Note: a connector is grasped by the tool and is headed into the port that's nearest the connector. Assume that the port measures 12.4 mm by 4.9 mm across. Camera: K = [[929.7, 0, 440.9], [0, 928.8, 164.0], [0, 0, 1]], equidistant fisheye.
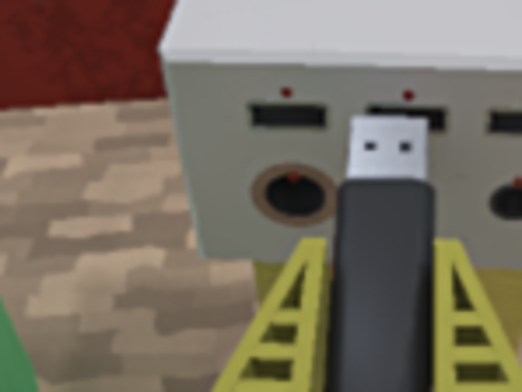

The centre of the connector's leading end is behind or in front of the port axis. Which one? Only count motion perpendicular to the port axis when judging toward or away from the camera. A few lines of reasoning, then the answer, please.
Leading end at (389, 124), port at (407, 119)
Gap along the axis ≈ 3.7 mm
Pushed straight in, it lands at (390, 109)
Its miss has a component of 8.9 px toward the viewer
Scale that way ≈ 4.69 px/mm
Offset = 8.9 / 4.69 = 1.9 mm
Final answer: In front

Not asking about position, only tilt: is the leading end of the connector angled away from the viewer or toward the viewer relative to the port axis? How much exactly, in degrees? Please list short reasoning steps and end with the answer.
Leading end at (389, 124)
30 mm back along its center line: (381, 296)
If it were straight, that would be at (382, 267)
The difference has a component of 34.2 px away from the viewer
At about 4.56 px/mm, that's 34.2 / 4.56 = 7.5 mm
Its back end leans asin(7.5 / 30) = 14° that way, so its leading end points toward the viewer
Final answer: Toward, 14°
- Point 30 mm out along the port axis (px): (403, 257)
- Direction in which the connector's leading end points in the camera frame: [0.01, -0.84, 0.54]
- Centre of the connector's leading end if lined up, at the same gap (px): (407, 134)
